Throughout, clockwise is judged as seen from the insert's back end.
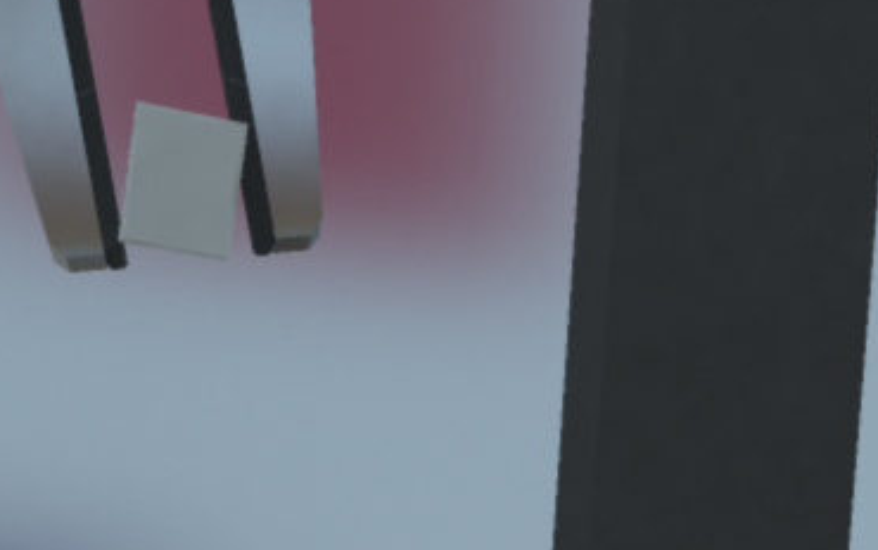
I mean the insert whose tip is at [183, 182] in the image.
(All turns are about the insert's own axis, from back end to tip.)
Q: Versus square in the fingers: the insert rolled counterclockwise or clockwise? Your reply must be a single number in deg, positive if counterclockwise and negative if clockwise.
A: 17

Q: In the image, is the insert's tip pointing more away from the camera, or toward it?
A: Toward
